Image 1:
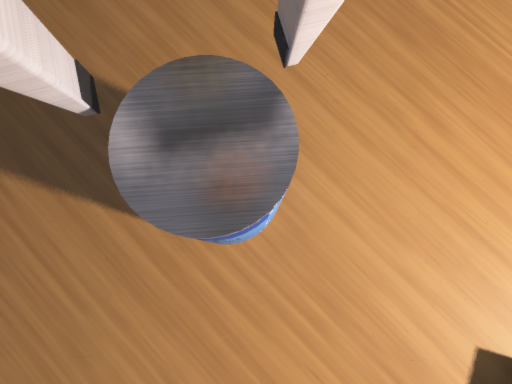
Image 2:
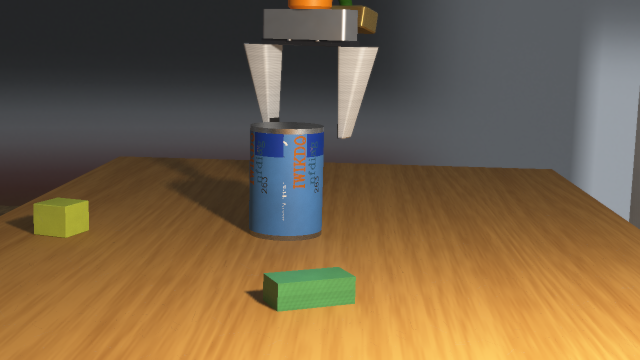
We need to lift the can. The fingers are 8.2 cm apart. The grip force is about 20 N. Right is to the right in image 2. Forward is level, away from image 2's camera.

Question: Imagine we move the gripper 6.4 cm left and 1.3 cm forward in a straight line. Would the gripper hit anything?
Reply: Yes.
